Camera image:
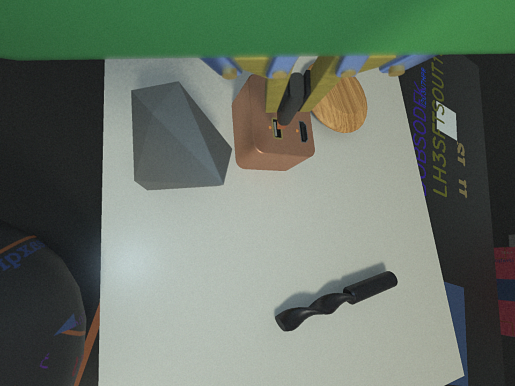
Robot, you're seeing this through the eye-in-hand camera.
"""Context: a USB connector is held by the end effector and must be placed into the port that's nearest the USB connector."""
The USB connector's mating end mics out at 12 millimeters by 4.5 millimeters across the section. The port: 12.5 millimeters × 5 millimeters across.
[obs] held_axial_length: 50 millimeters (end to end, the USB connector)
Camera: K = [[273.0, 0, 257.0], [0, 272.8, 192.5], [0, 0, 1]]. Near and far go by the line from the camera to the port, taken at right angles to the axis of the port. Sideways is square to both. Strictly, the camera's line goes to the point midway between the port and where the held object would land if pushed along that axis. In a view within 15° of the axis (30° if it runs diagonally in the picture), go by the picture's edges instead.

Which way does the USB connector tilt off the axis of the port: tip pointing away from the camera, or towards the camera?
away
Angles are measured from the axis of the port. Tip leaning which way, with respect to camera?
Away from the camera.
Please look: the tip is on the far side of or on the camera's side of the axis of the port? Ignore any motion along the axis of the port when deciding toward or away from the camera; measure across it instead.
camera's side
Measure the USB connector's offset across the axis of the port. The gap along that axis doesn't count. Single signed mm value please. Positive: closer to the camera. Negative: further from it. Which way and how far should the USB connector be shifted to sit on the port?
-4.7
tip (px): (280, 118)
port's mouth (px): (277, 128)
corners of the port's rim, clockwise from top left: (272, 119), (279, 120), (281, 138), (274, 137)
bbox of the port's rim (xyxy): [272, 119, 281, 138]
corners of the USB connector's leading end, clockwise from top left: (276, 108), (284, 108), (285, 129), (277, 129)
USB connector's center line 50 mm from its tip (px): (296, 86)
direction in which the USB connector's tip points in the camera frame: [-0.04, -0.01, 1.00]
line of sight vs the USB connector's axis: 16 deg
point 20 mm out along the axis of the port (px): (293, 113)
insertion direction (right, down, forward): [-0.42, 0.22, 0.88]
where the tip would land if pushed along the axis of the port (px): (269, 129)
